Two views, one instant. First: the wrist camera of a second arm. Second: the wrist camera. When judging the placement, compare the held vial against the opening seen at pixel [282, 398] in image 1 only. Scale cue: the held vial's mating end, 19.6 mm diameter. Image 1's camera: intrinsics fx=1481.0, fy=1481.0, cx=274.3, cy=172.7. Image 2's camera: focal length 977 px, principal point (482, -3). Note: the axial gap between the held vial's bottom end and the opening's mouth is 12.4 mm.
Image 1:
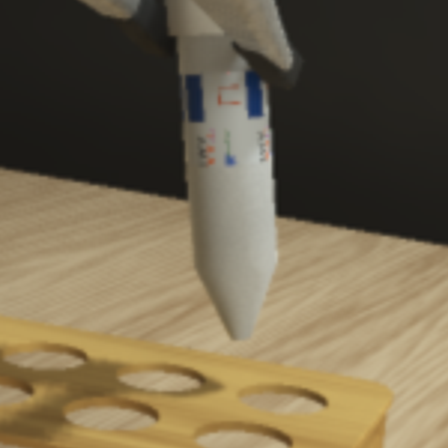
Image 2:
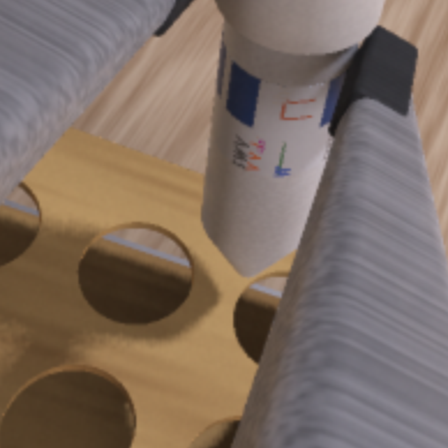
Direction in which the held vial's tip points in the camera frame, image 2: [-0.26, 0.72, 0.65]
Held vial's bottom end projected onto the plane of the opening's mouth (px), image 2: (232, 296)
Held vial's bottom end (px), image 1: (240, 337)

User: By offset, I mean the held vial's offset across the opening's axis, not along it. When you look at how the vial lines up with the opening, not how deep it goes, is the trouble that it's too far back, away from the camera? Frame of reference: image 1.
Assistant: Yes

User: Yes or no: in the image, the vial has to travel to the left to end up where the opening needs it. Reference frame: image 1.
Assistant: No

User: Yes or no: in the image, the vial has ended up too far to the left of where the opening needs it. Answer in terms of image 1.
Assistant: Yes
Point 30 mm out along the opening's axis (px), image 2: (334, 245)
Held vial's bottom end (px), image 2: (248, 266)
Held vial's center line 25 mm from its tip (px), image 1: (233, 232)
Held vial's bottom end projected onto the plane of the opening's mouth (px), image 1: (235, 388)

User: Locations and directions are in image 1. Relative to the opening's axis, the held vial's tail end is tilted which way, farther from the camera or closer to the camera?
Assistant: Farther

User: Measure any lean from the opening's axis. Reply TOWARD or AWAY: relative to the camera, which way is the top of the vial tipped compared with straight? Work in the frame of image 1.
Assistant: AWAY
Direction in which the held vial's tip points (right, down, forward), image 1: [0.06, 0.99, 0.12]

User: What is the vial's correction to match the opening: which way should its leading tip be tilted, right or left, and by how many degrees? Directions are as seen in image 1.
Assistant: Left, 9 degrees

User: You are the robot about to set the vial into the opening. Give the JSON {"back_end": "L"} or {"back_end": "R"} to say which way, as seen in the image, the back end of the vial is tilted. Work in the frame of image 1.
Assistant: {"back_end": "L"}
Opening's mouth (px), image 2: (287, 321)
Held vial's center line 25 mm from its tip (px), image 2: (263, 187)
